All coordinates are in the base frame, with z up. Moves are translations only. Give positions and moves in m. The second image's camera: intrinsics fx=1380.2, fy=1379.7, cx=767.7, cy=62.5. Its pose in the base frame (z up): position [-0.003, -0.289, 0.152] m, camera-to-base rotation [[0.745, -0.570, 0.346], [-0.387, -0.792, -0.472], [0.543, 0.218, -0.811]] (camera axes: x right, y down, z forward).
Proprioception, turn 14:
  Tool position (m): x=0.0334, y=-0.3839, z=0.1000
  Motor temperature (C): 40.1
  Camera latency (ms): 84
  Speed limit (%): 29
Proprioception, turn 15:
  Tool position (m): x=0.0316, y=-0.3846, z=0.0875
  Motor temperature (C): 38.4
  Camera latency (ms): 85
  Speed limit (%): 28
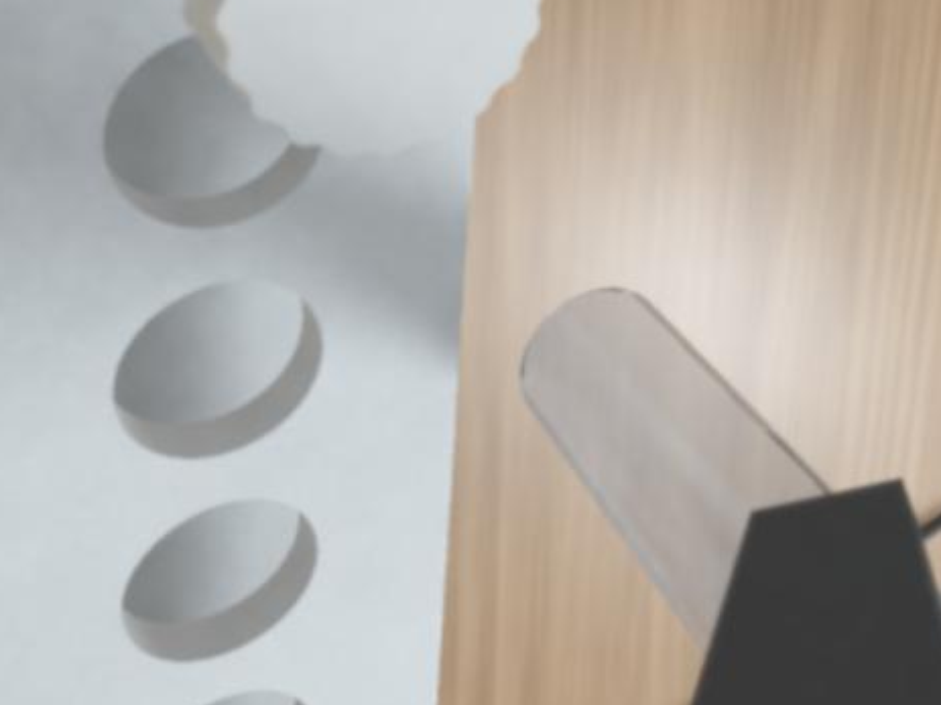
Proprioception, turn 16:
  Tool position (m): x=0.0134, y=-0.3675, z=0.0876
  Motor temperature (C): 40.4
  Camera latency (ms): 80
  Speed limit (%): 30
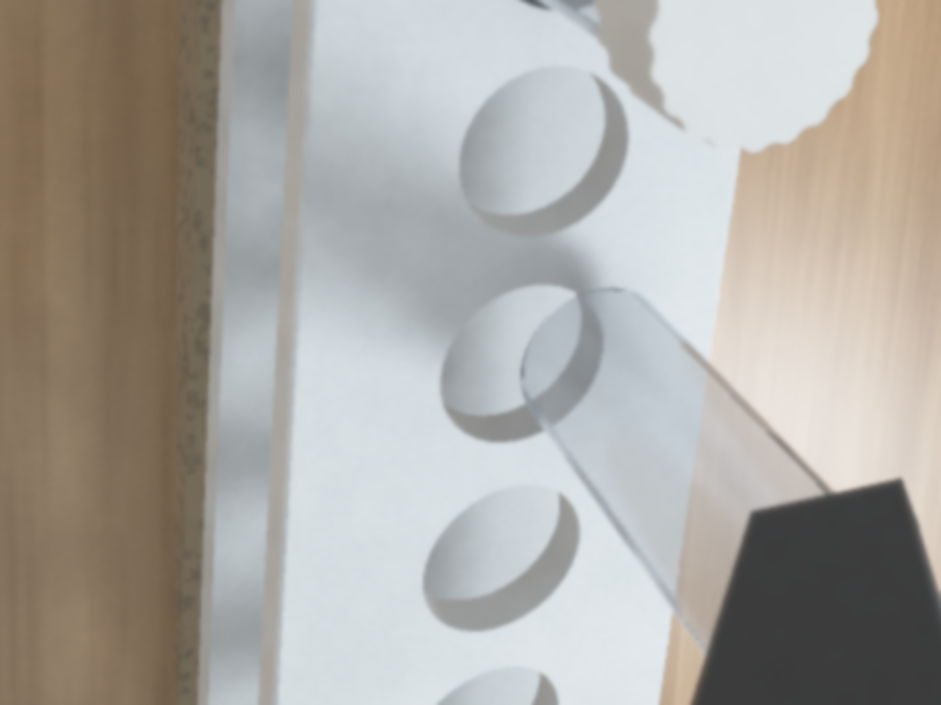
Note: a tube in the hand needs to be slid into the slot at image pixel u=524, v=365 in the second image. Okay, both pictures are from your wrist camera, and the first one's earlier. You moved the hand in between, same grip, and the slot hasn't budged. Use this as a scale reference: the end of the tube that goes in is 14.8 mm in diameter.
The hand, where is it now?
x=0.0134, y=-0.3675, z=0.0876
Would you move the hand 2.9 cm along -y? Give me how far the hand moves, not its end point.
x=0.0000, y=-0.0290, z=0.0000
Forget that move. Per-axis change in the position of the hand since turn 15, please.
x=-0.0182, y=0.0171, z=0.0001
